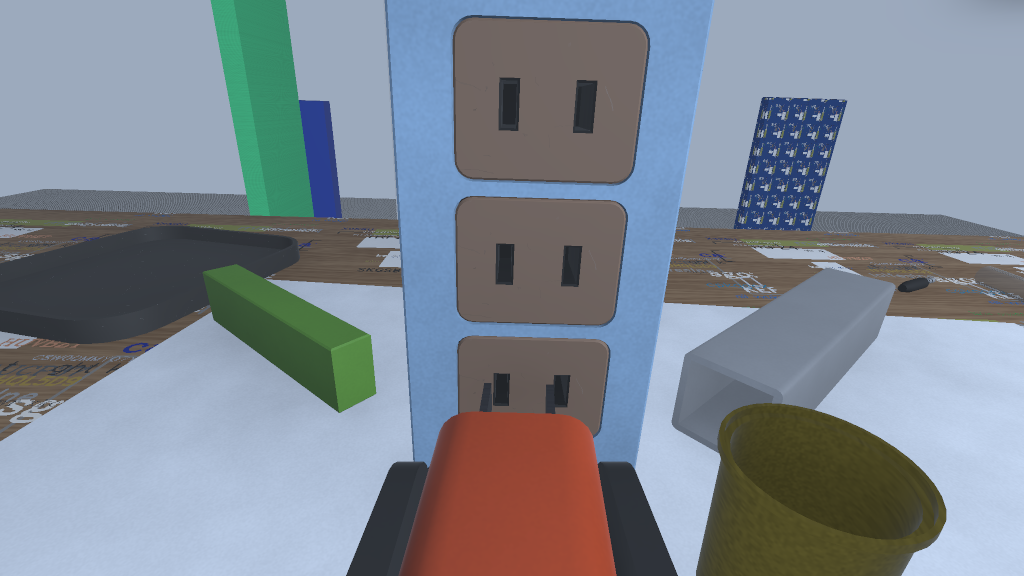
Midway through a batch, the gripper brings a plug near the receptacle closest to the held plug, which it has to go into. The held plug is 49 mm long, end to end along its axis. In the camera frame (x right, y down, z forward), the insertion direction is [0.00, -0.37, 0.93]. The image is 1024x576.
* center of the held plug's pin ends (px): (518, 395)
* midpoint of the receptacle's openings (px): (531, 390)
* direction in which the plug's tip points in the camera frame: [0.05, -0.39, 0.92]
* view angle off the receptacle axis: 35 deg
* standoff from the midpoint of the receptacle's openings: 2 mm
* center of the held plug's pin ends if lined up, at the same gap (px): (531, 397)
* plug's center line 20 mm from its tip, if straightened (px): (520, 466)
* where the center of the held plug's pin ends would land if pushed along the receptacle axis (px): (518, 389)
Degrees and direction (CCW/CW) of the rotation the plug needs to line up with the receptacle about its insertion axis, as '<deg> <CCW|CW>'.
2 CW
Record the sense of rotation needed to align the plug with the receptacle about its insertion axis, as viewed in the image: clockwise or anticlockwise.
clockwise
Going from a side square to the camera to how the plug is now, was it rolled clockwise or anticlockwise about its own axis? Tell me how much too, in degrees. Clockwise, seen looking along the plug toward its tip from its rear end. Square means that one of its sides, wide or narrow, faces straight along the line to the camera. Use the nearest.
anticlockwise, 2 deg
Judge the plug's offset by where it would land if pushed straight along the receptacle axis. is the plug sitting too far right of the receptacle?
no
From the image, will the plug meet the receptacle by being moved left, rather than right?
No
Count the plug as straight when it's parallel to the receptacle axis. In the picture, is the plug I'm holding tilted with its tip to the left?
No
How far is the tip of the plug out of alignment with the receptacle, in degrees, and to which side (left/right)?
3 degrees, right
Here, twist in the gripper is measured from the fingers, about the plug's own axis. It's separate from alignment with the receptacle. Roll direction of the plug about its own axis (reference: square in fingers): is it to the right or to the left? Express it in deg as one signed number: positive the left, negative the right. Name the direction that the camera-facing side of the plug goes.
0
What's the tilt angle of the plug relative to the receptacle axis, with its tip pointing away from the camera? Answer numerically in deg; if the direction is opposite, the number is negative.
-1
